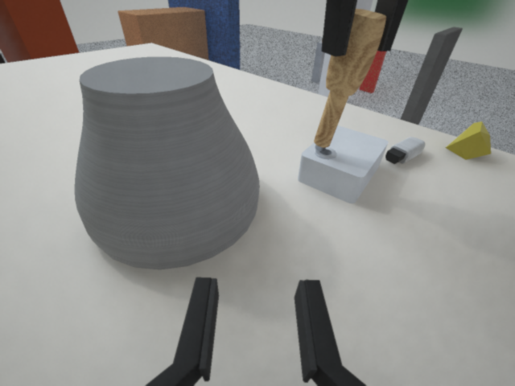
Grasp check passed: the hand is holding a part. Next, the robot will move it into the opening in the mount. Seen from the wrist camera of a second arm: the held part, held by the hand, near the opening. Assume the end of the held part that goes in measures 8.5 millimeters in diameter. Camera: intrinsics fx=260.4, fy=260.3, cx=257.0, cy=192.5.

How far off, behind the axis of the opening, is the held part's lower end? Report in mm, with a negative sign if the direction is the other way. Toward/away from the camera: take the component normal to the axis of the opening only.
0.2
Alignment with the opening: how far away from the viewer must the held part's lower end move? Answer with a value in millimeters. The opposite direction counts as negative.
-0.2
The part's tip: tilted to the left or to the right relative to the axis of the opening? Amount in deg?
left, 7 deg
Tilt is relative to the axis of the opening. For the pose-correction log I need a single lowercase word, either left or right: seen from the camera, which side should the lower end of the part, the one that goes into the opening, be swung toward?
right
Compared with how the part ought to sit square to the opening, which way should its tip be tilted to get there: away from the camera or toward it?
Toward it
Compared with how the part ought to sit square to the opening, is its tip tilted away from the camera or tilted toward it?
Away from the camera
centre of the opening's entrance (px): [325, 151]
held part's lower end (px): [319, 148]
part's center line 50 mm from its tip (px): [341, 86]
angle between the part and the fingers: 8 deg
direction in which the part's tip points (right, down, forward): [-0.12, 0.69, 0.72]
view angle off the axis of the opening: 61 deg
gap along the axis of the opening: 2.1 mm
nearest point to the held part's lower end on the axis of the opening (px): [326, 149]
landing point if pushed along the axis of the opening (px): [319, 150]
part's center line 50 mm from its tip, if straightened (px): [333, 83]
